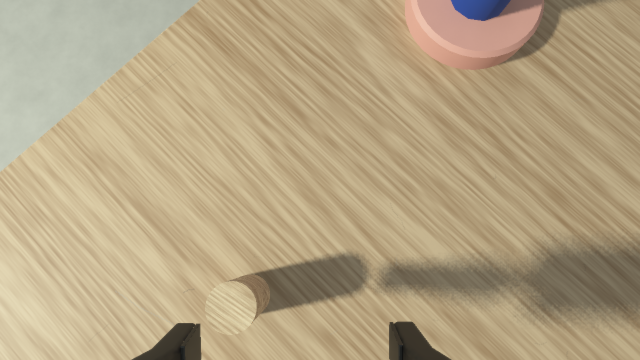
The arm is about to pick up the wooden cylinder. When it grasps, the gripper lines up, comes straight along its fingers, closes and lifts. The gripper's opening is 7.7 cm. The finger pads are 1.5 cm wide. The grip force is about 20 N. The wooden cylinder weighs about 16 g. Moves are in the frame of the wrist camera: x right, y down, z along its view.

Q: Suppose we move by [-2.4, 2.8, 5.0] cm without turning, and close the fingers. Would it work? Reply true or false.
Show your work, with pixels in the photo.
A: Open fingertips: [184, 353] and [327, 353]
Their height above the table: 2.9 cm
Way in: clear.
Between the pads: nothing. They close 0.7 cm to the side of it.
Answer: false

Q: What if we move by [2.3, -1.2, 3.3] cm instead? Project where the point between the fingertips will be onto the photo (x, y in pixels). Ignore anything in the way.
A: [346, 287]

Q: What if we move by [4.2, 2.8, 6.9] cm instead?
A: [374, 338]

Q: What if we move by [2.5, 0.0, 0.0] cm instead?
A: [356, 340]

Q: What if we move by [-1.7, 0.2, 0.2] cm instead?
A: [255, 342]

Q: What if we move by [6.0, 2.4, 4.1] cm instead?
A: [416, 353]

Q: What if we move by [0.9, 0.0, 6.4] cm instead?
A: [317, 294]
